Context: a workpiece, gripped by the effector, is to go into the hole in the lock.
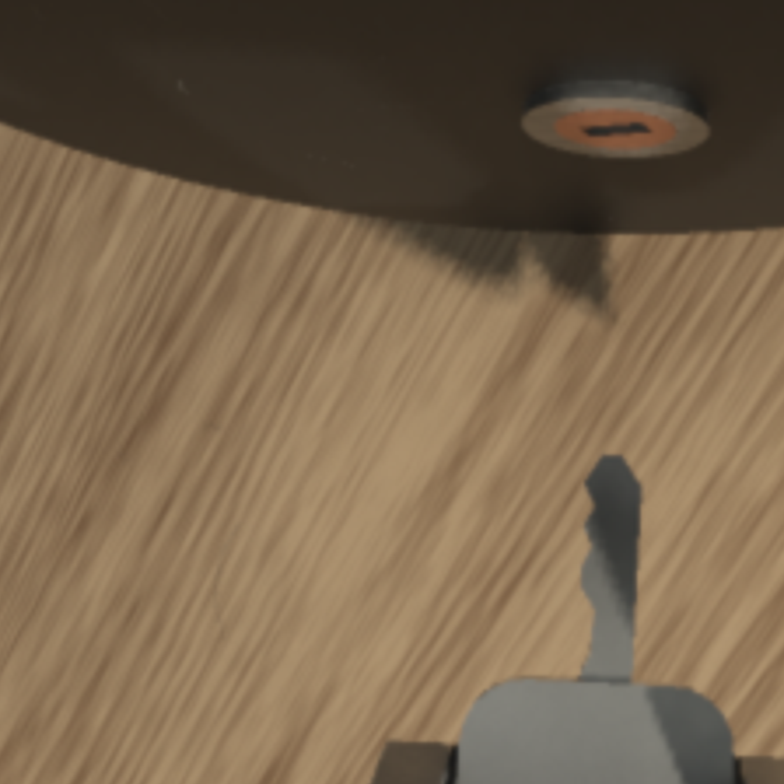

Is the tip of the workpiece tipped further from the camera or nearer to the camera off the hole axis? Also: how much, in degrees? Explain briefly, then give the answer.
If it were straight, the workpiece would be seen about 86° from end-on
It's seen about 87° from end-on
Its tail end leans 87 - 86 = 1° further from the camera, so its tip points nearer to the camera
Answer: nearer, 1°
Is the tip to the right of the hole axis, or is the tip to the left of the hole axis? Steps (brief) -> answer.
Tip at (611, 455), hole at (615, 129)
Gap along the axis ≈ 32.8 mm
Pushed straight in, it lands at (626, 124)
Its miss has a component of 10.6 px to the right
Scale that way ≈ 9.98 px/mm
Offset = 10.6 / 9.98 = 1.1 mm
Answer: right
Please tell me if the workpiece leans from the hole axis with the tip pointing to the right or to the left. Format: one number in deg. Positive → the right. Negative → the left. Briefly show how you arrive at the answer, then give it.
Tip at (611, 455)
30 mm back along its center line: (596, 750)
If it were straight, that would be at (598, 751)
The difference has a component of 2.2 px to the left
At about 9.83 px/mm, that's 2.2 / 9.83 = 0.2 mm
Its tail end leans asin(0.2 / 30) = 0° that way
Answer: 0
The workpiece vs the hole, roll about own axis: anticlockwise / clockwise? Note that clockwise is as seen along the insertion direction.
clockwise
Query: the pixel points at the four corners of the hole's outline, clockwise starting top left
(578, 127), (641, 121), (652, 131), (590, 136)
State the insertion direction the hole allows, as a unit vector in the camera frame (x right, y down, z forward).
[0.04, -1.00, -0.04]
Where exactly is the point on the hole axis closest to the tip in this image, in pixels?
(601, 455)
